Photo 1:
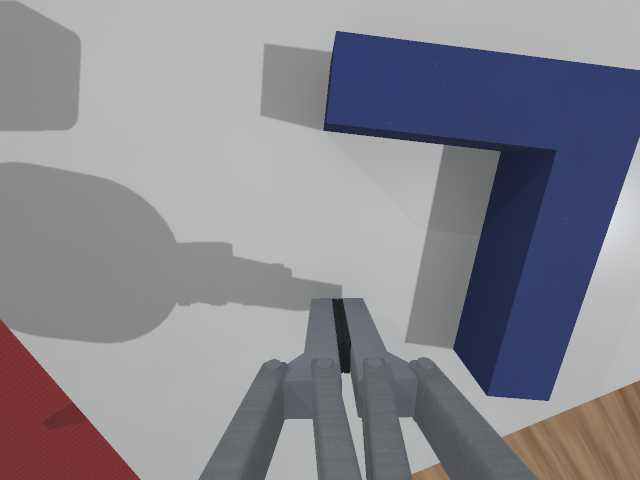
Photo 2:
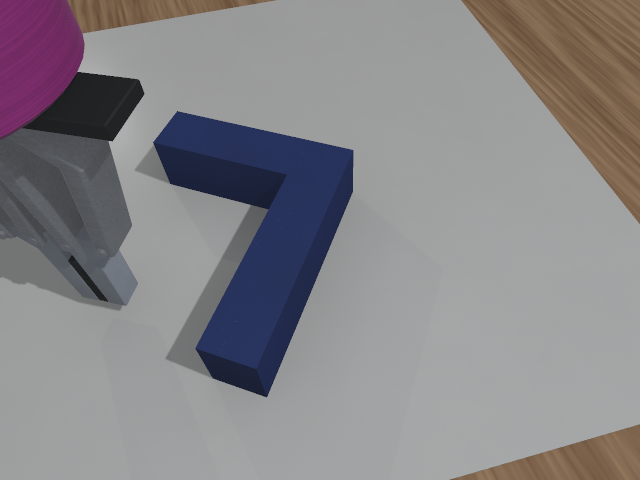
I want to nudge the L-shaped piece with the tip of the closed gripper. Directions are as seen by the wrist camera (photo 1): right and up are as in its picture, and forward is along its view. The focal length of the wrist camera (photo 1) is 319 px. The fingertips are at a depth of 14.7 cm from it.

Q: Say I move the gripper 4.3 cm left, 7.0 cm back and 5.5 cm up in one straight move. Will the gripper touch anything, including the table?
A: No
